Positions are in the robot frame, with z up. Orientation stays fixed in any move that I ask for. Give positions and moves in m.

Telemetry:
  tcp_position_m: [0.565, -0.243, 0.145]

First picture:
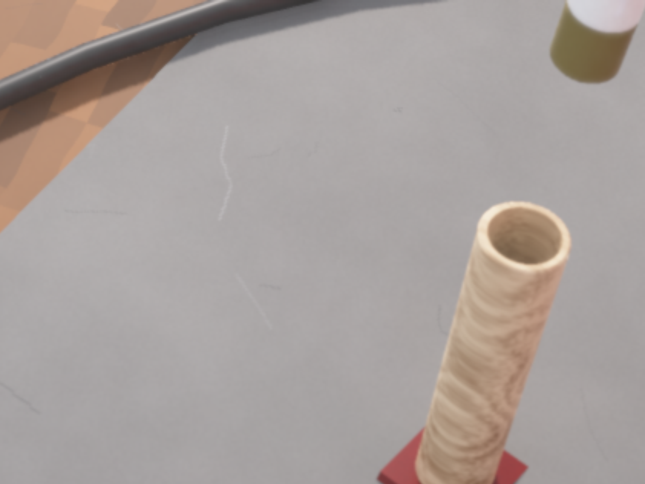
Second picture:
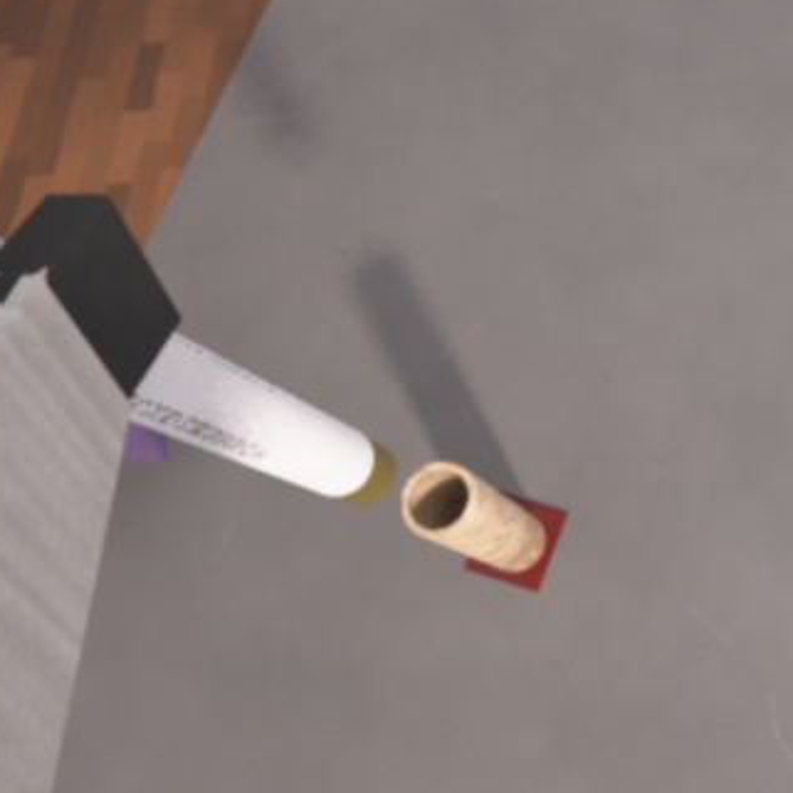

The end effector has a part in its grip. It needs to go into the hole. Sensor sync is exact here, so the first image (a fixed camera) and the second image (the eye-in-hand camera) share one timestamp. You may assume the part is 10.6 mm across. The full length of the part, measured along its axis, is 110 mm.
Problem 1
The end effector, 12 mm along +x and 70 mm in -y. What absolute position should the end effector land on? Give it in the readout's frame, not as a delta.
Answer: [0.577, -0.313, 0.145]
